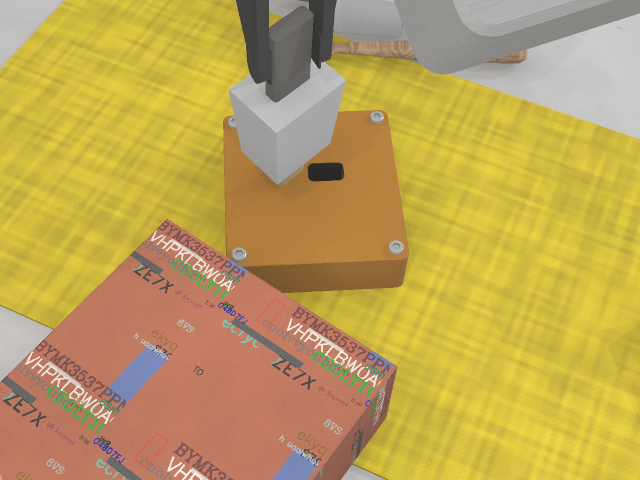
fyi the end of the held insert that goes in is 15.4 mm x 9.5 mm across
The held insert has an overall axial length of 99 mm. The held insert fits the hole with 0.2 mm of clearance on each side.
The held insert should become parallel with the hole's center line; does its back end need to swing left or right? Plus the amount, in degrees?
Left, 1°

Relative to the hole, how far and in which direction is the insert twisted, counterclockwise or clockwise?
It's twisted 40° counterclockwise.

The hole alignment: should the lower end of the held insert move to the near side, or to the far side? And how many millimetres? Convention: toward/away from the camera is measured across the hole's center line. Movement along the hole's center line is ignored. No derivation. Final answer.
Far side, 1.7 mm

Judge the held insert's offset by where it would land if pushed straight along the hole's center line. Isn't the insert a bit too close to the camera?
Yes

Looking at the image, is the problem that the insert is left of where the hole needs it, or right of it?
It's left of it.

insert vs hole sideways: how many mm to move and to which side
18.0 mm, right

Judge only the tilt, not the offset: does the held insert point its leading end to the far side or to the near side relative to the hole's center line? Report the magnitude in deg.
Far side, 7°

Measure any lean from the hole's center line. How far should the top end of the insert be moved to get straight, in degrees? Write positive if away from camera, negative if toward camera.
+7°

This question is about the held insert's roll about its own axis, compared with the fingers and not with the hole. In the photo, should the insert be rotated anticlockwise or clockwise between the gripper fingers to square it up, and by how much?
It should be rotated 17° clockwise between the fingers.

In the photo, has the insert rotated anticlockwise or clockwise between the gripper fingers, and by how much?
It has rotated 17° anticlockwise between the fingers.
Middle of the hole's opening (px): (325, 171)
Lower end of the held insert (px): (285, 172)
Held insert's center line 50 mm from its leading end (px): (287, 105)
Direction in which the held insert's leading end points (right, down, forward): [-0.05, 0.46, 0.88]
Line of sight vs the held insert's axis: 32°
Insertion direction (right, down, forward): [-0.03, 0.57, 0.82]
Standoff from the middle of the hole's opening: 1.0 mm
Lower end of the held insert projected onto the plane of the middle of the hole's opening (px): (285, 173)
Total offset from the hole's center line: 18.1 mm
